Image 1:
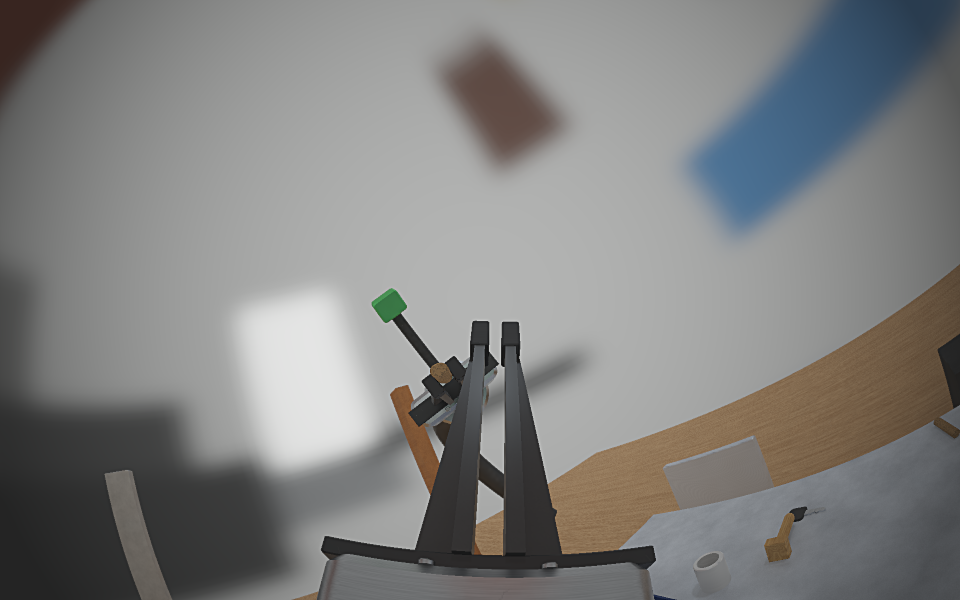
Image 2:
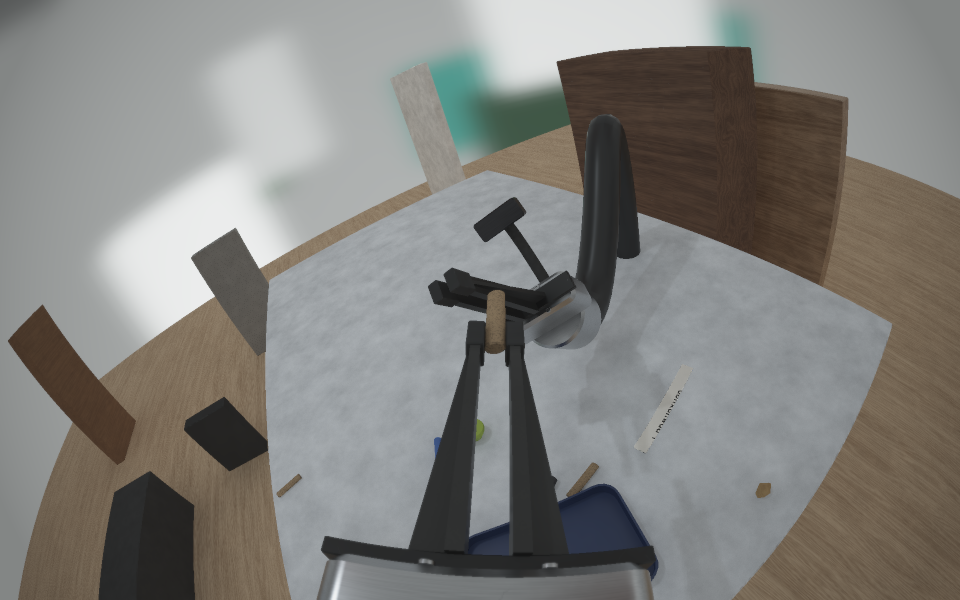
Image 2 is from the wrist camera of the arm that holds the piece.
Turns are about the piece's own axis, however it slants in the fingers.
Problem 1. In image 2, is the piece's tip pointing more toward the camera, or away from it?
away
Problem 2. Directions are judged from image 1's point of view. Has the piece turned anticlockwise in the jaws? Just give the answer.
no
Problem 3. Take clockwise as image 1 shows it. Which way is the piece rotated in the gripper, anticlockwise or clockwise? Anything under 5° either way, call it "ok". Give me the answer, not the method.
clockwise
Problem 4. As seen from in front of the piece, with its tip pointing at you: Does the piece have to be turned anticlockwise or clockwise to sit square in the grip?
anticlockwise
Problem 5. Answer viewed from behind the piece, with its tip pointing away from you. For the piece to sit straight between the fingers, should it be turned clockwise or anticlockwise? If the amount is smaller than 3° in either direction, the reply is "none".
clockwise
